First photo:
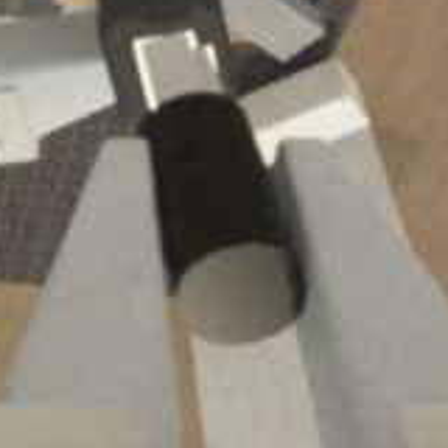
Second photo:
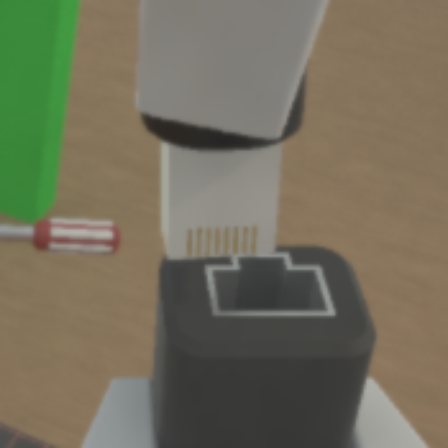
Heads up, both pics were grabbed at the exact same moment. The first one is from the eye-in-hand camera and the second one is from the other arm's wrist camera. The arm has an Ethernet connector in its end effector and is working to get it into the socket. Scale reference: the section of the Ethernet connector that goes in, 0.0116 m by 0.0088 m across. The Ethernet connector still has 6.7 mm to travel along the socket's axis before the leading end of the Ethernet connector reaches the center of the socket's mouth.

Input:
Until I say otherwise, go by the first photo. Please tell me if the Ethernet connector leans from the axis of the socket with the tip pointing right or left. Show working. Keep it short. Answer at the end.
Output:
Tip at (171, 67)
30 mm back along its center line: (221, 226)
If it were straight, that would be at (193, 238)
The difference has a component of 29.1 px right
At about 8.67 px/mm, that's 29.1 / 8.67 = 3.4 mm
Its back end leans asin(3.4 / 30) = 7° that way, so its tip points left
Final answer: left
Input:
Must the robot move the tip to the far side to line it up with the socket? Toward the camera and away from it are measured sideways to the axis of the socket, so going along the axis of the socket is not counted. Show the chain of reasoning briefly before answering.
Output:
The first photo: tip at (171, 67), socket at (171, 70)
The second photo: tip at (216, 242), socket at (268, 290)
Let g be the gap along the axis, d the offset away from the first photo's camera, and s the offset to the right in the first photo
s ≈ 0.1 mm
In the first photo it looks -0.4 mm out along the axis: 0.66 g + 0.75 d = -0.4
In the second photo it looks -6.4 mm across the axis (right is positive): 0.98 d - 0.18 s = -6.4
Solving: g = 6.8 mm, d = -6.5 mm
Final answer: yes
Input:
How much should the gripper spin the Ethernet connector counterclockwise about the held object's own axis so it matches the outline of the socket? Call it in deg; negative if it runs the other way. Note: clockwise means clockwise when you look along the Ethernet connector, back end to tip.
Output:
-3
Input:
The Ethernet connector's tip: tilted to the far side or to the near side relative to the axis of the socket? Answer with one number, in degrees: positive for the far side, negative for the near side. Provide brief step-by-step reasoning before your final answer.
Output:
If it were straight, the Ethernet connector would be seen about 41° from end-on
It's seen about 39° from end-on
Its back end leans 41 - 39 = 2° to the near side, so its tip points to the far side
Final answer: 2
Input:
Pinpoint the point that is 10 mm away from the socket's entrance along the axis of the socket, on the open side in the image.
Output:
(177, 117)
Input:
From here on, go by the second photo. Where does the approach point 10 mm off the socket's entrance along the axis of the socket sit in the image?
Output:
(278, 222)
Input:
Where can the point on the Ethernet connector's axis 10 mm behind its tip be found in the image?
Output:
(219, 163)
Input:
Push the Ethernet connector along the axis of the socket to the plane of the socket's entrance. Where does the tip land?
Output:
(211, 286)
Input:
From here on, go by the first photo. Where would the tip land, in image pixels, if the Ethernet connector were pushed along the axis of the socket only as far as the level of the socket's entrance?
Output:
(167, 37)
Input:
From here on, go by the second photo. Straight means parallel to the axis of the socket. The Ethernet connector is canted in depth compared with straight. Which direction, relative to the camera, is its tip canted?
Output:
Toward the camera
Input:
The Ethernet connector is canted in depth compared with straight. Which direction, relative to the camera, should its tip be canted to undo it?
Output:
Away from the camera
